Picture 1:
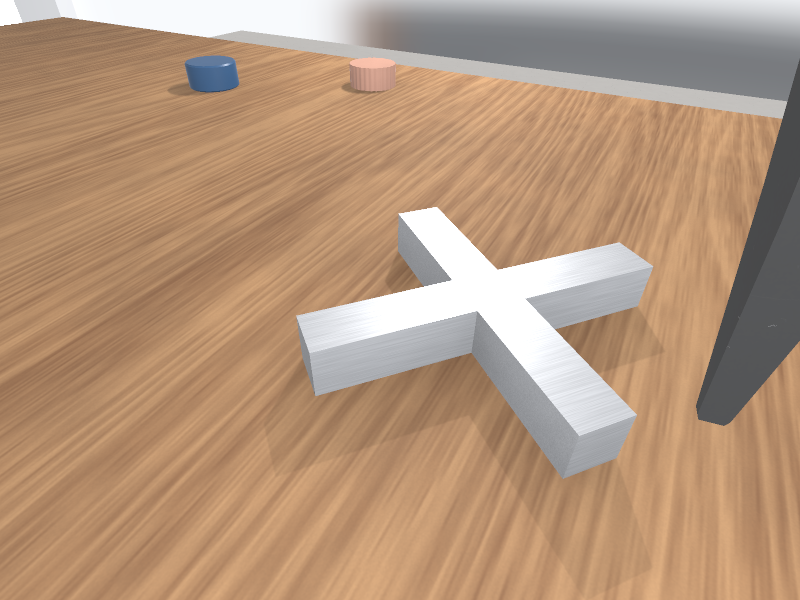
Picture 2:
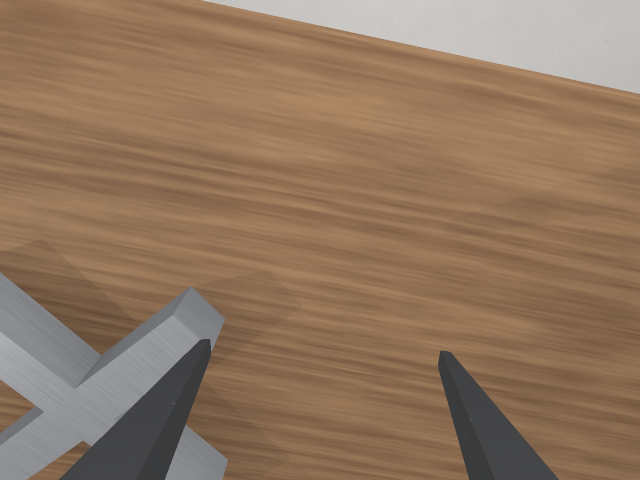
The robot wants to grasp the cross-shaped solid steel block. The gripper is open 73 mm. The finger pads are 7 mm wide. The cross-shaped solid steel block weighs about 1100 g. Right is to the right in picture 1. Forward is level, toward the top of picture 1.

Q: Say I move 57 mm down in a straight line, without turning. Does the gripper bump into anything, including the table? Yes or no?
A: Yes
